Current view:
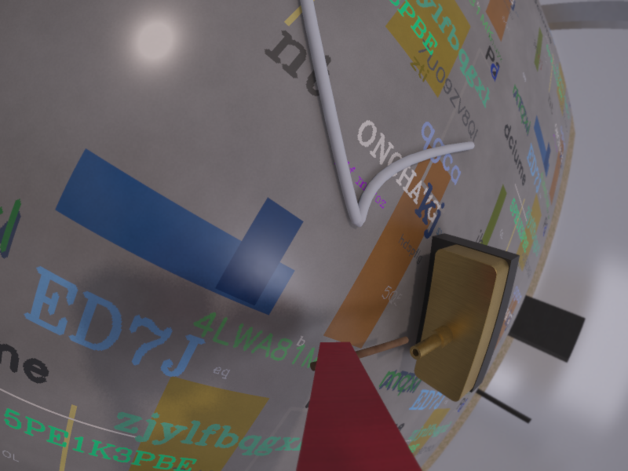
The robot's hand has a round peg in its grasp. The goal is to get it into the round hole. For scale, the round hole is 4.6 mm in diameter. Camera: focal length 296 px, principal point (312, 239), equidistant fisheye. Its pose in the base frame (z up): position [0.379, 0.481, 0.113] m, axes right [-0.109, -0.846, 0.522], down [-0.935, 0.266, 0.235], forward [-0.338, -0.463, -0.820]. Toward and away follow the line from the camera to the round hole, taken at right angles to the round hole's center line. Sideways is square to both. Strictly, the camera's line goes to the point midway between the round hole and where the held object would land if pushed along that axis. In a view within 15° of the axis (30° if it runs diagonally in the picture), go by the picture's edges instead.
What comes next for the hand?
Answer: Swing the round peg's rear end 6 deg down in the image and 6 deg away from the camera, pivoting on its tip. Move the round peg 9.4 mm down in the image. Then push it straight in.
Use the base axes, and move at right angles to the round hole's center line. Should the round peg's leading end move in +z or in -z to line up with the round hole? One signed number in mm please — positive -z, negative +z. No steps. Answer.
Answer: -7.4
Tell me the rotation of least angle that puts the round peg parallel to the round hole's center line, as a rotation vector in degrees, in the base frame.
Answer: [1, 0, 8]
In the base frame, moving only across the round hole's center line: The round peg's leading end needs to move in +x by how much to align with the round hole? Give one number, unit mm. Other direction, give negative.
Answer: -5.7
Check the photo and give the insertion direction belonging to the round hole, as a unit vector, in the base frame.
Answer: [-0.13, -0.99, 0.00]
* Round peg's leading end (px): (405, 339)
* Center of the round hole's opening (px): (415, 352)
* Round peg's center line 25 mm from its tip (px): (373, 350)
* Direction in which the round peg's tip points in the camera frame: [0.85, 0.00, 0.52]
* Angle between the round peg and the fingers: 60 deg
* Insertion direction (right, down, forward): [0.85, -0.14, 0.50]
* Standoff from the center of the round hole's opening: 1.4 mm
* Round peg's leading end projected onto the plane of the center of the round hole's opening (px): (407, 339)
